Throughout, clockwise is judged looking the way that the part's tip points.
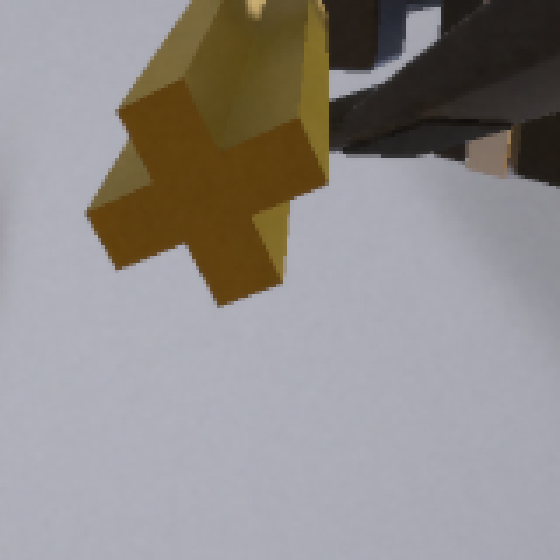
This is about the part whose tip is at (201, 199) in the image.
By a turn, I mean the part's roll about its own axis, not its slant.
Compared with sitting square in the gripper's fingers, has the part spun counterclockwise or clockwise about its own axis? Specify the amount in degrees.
24° clockwise

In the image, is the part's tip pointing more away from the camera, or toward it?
Toward
